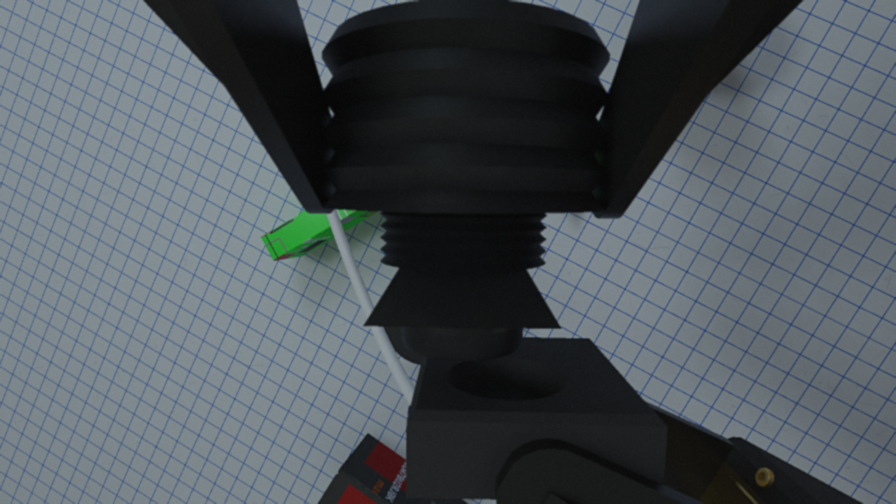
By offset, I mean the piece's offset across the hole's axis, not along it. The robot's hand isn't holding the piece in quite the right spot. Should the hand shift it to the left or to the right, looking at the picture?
It should shift it to the right.
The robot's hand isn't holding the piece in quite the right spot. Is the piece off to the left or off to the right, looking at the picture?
It's off to the left.
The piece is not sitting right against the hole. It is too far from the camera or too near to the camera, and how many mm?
Too near to the camera, by 2.7 mm.
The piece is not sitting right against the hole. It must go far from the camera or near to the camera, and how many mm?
Far from the camera, by 2.7 mm.
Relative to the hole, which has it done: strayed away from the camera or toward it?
toward
